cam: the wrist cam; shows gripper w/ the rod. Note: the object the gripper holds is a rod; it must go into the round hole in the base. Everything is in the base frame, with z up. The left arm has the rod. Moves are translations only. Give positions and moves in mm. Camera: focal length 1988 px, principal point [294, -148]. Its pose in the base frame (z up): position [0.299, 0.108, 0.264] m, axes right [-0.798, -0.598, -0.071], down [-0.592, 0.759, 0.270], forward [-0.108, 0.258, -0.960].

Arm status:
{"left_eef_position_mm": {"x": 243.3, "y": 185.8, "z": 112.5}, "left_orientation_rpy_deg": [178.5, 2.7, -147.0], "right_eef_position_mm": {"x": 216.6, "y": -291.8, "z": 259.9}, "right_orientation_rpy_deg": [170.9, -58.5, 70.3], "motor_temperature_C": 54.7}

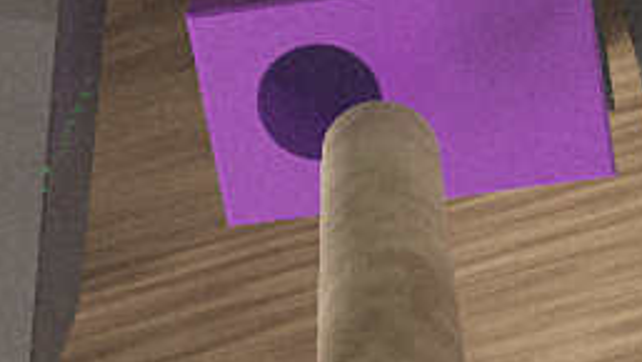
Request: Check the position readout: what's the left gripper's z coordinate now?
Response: 112.5 mm

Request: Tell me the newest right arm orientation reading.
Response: [170.9, -58.5, 70.3]

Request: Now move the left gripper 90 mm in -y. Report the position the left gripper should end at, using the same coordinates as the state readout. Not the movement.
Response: {"x": 243.3, "y": 95.8, "z": 112.5}

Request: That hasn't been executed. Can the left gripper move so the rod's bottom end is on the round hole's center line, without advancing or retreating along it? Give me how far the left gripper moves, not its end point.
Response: {"x": 7.5, "y": 2.8, "z": 0.0}
